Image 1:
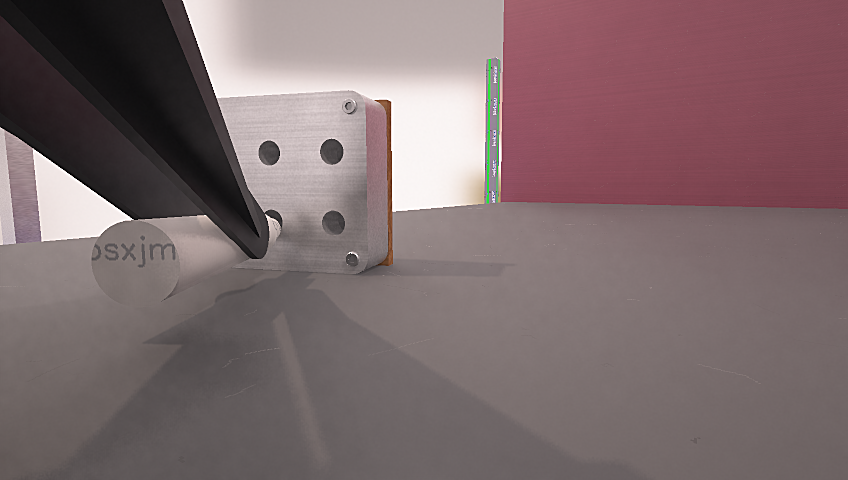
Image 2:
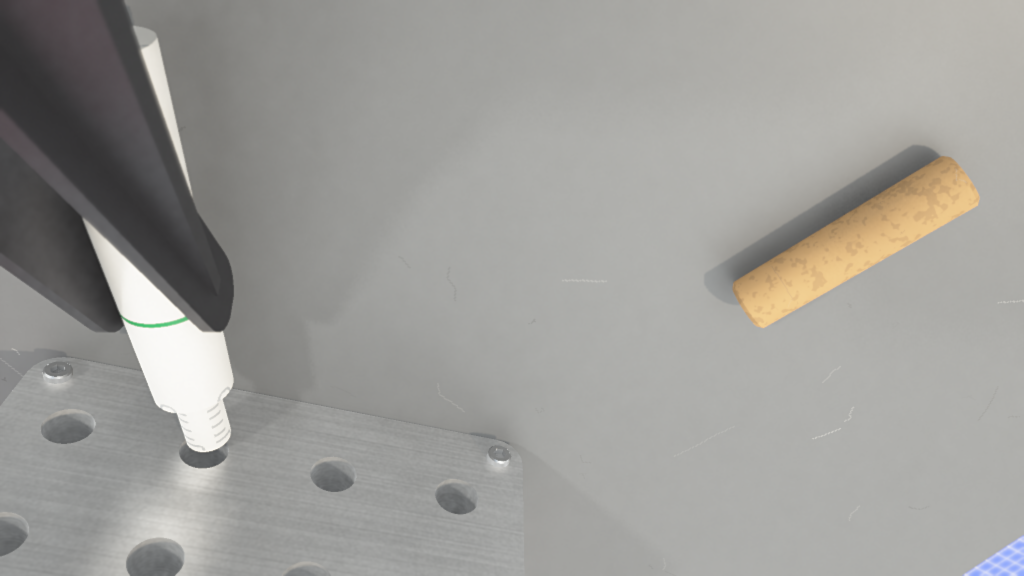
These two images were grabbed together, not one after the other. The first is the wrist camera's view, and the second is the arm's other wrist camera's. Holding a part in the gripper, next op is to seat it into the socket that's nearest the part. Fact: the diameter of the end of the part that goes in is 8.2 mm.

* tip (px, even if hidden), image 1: [269, 228]
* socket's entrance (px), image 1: [271, 221]
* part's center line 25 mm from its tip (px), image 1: [241, 236]
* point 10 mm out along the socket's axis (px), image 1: [254, 224]
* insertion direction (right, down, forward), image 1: [0.26, -0.11, 0.96]
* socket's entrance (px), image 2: [204, 450]
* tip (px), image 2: [209, 437]
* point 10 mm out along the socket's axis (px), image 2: [206, 413]
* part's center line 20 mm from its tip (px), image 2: [185, 357]
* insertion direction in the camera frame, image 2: [-0.26, 0.80, 0.55]
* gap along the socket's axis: 0.12 cm
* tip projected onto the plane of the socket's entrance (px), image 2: [209, 441]
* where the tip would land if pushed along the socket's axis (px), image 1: [271, 228]

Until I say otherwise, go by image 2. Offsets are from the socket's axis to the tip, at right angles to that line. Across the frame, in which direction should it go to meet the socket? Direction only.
left

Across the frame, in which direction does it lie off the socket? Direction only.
right

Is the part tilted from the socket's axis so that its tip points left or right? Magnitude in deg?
15 degrees right

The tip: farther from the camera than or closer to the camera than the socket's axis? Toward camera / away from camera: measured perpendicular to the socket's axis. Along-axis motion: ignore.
farther
